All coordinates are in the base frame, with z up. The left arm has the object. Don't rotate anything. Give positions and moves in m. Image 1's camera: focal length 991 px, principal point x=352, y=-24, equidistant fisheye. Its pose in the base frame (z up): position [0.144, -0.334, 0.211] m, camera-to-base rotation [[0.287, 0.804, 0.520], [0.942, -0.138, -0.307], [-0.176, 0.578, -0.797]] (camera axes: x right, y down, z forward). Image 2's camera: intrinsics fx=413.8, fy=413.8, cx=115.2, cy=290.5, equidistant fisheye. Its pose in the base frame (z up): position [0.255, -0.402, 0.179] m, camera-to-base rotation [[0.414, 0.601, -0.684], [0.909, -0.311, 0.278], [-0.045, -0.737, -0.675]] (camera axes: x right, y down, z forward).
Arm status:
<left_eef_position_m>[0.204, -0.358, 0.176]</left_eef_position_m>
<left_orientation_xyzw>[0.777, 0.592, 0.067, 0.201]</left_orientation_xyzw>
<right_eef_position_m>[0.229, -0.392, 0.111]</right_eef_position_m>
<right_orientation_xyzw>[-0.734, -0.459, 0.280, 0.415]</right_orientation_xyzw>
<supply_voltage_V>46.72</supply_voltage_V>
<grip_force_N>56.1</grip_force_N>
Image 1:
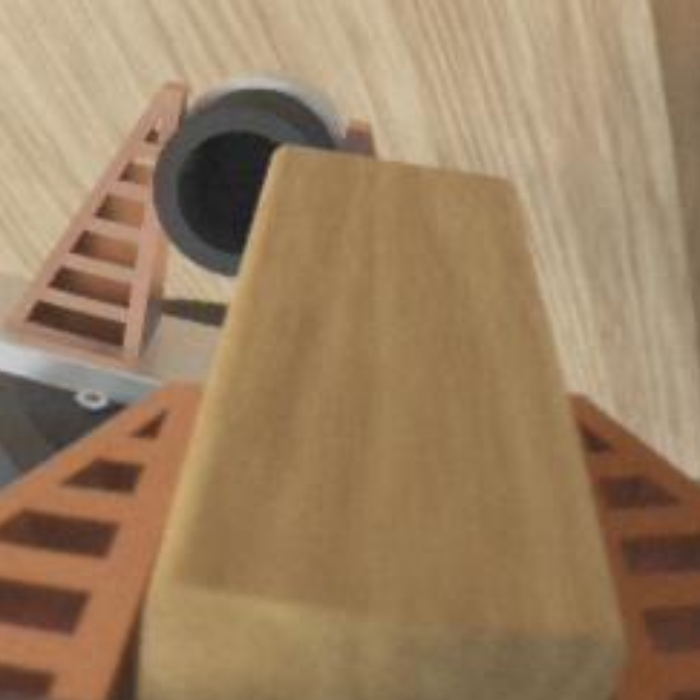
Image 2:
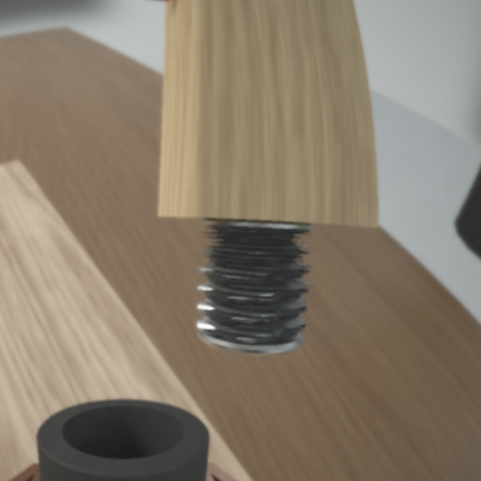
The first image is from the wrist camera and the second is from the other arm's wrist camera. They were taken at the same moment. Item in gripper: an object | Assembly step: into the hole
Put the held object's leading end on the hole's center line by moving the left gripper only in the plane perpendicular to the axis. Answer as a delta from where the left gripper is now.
[-0.005, -0.017, 0.002]
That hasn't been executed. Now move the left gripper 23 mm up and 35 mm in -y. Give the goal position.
[0.204, -0.393, 0.199]
